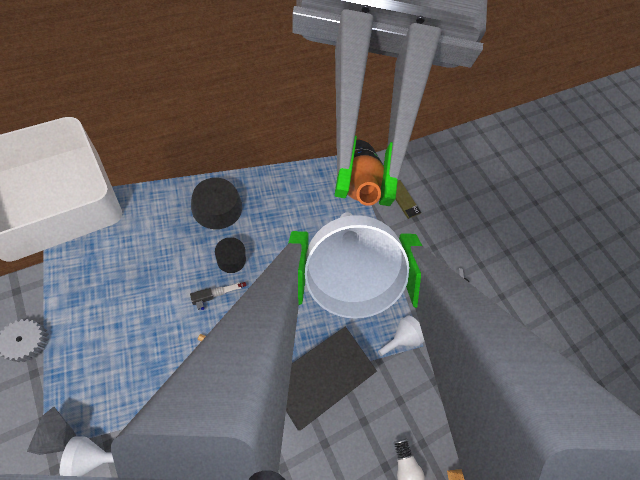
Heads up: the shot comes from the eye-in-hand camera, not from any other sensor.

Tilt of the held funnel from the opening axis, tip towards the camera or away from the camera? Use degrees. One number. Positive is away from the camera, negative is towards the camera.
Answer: 0
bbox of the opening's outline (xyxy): [359, 184, 378, 202]
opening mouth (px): (368, 193)
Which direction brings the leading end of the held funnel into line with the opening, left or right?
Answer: right
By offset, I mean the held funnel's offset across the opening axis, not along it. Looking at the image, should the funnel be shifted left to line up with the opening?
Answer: No
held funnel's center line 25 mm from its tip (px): (350, 239)
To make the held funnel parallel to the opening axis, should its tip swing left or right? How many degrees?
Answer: 1° right
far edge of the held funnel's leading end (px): (348, 226)
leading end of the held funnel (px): (347, 219)
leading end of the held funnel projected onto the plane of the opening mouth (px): (345, 203)
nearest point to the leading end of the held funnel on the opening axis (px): (373, 209)
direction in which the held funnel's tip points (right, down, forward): [0.00, -0.38, 0.92]
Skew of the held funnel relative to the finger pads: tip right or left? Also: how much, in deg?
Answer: 1° left
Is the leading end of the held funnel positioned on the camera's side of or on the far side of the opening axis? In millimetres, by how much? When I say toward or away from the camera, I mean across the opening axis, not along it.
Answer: 2 mm to the far side
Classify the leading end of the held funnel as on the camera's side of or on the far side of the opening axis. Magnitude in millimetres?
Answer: 2 mm to the far side
